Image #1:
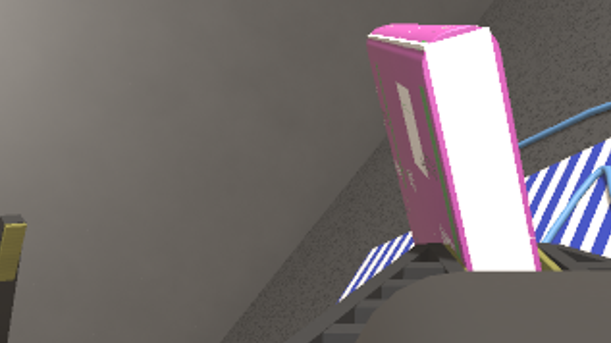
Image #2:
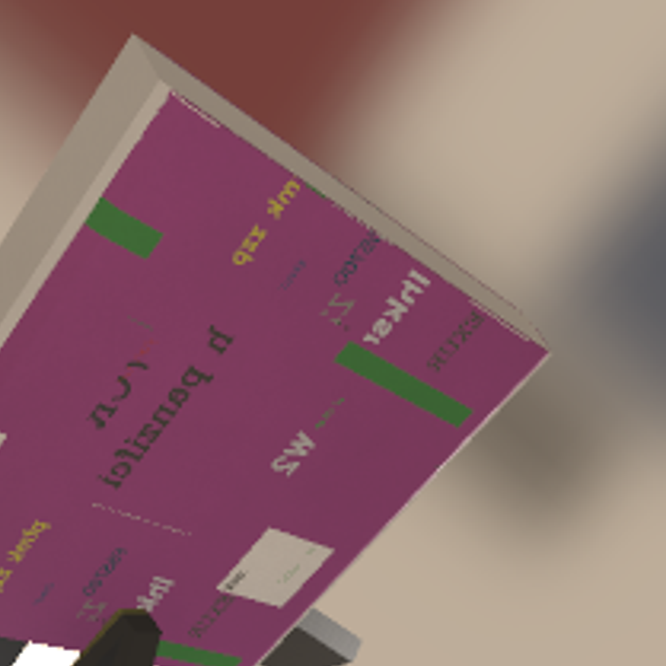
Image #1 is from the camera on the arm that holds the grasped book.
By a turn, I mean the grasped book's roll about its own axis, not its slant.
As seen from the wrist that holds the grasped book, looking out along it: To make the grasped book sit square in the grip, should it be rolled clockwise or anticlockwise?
Clockwise
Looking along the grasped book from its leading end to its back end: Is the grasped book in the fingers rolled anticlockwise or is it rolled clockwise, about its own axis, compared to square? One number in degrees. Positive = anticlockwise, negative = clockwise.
-15.7
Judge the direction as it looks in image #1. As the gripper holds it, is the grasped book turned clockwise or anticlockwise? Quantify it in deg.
Anticlockwise, 15.7 degrees
